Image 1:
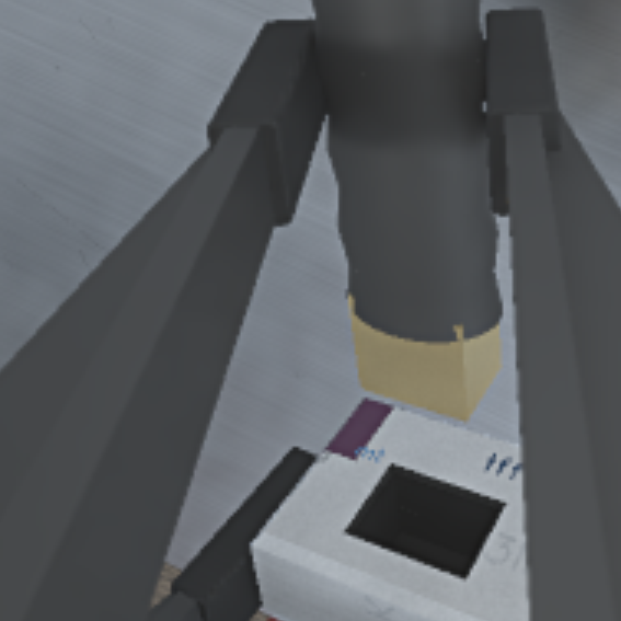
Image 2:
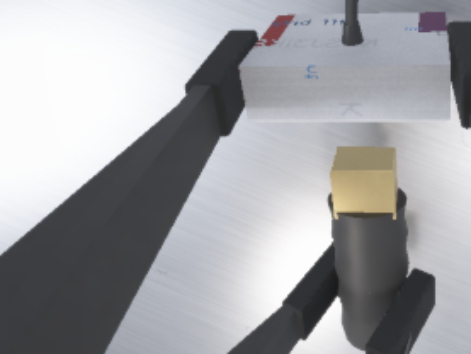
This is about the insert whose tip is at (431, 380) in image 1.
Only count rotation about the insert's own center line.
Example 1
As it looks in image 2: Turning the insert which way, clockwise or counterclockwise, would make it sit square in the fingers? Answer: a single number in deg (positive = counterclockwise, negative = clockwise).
-25

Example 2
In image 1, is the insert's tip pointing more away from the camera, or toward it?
Away

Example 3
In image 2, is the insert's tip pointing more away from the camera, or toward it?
Toward

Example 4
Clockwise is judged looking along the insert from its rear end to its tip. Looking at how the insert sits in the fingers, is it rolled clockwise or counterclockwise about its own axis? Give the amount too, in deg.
Clockwise, 25°

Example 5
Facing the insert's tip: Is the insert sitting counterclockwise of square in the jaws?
Yes
